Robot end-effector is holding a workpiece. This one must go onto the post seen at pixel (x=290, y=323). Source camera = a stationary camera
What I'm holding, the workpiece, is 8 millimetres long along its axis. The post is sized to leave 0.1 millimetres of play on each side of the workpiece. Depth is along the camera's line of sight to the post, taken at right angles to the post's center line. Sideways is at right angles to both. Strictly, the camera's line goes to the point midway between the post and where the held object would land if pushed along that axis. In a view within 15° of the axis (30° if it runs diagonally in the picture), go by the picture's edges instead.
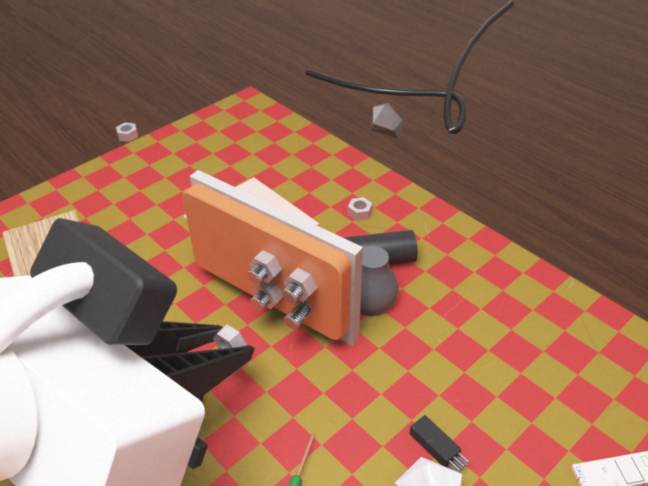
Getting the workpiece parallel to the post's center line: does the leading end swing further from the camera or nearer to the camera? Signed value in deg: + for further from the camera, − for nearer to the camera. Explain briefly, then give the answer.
Leading end at (235, 337)
10 mm back along its center line: (222, 348)
If it were straight, that would be at (223, 348)
The difference has a component of 0.2 px further from the camera
At about 0.75 px/mm, that's 0.2 / 0.75 = 0.3 mm
Its rear end leans asin(0.3 / 10) = 2° that way, so its leading end points nearer to the camera
Answer: +2
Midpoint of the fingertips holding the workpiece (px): (235, 342)
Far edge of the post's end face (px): (287, 326)
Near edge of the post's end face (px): (293, 320)
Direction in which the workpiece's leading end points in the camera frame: [0.61, -0.55, 0.57]
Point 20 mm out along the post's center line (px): (268, 345)
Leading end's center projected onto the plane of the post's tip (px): (268, 303)
